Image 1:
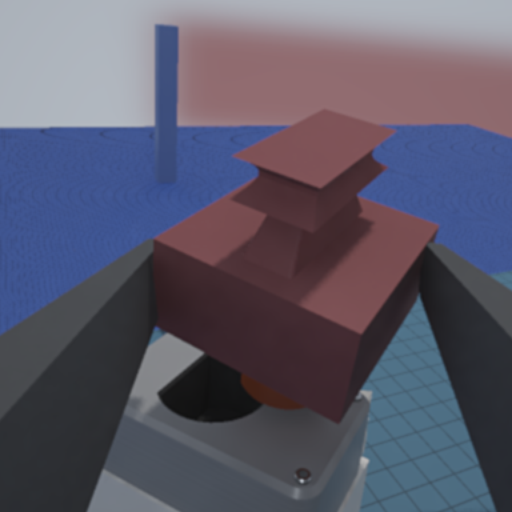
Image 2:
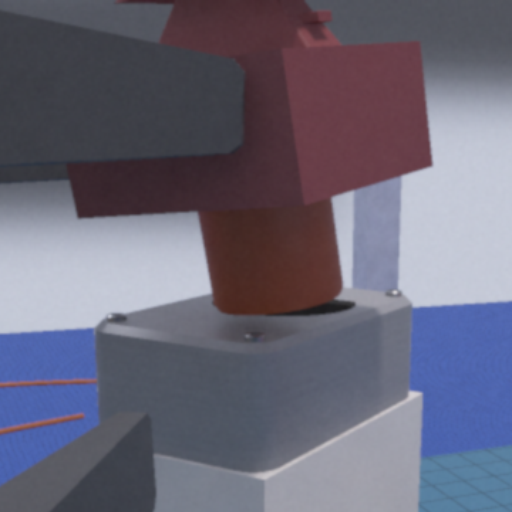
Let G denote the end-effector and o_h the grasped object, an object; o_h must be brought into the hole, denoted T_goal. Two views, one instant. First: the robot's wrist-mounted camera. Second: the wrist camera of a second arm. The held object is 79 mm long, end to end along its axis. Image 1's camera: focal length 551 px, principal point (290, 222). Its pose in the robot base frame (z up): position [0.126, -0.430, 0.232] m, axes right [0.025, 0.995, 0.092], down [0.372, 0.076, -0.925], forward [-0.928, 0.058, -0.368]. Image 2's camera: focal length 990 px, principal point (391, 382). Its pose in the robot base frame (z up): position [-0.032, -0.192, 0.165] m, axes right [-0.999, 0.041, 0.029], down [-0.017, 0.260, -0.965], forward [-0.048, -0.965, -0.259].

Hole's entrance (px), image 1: (214, 382)
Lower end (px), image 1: (284, 373)
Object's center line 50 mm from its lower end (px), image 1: (306, 240)
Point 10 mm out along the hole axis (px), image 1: (216, 355)
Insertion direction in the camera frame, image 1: [-0.09, 0.93, 0.37]
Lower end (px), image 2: (279, 299)
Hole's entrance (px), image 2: (284, 302)
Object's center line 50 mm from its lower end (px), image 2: (244, 75)
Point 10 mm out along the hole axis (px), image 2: (284, 263)
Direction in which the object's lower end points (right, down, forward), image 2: [0.12, 0.95, 0.29]
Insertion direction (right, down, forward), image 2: [-0.03, 0.97, 0.26]
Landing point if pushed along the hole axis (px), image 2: (279, 319)
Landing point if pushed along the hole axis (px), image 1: (283, 385)
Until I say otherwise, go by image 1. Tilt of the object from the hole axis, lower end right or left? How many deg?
Left, 2°
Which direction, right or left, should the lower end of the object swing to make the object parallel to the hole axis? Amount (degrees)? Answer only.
Right, 2°
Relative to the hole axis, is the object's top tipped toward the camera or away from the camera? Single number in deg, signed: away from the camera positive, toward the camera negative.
-9
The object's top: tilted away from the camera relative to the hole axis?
No
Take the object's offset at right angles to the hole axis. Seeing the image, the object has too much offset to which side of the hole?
The right
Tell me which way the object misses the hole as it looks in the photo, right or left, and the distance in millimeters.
Right, 21.8 millimeters
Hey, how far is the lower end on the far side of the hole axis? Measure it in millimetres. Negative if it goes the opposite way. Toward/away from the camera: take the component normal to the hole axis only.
0.5
